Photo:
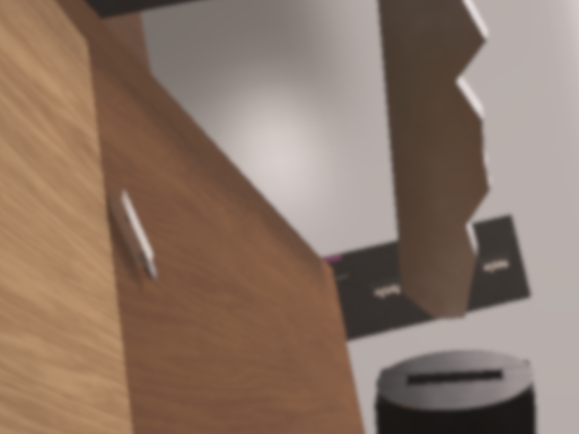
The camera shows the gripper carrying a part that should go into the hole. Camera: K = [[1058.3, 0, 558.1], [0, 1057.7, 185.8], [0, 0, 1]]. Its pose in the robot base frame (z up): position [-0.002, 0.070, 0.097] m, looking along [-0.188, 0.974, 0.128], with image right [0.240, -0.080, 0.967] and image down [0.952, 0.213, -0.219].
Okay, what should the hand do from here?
Tilt the part's back end 20.0° further from the camera, pivoting on its tip. Shift the part 2.3 mm further from the camera. Then push it straight in.

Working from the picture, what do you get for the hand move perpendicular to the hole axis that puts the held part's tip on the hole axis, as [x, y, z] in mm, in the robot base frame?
[-0.9, 2.1, 0.2]

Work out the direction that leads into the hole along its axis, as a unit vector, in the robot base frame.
[0.90, 0.40, -0.16]

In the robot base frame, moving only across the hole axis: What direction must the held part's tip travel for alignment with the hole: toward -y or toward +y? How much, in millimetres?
+y, 2.1 mm

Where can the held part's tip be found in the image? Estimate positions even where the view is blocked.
(451, 312)

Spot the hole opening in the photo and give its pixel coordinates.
(455, 377)

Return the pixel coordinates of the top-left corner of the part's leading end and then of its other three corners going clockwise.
(437, 305), (464, 304), (464, 318), (437, 319)

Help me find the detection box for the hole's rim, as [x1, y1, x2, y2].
[405, 369, 504, 386]

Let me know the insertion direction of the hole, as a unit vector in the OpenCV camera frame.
[0.03, 0.98, 0.20]

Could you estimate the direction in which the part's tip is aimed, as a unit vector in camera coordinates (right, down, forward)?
[-0.01, 0.85, 0.52]

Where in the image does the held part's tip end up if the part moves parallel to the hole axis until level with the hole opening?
(454, 388)
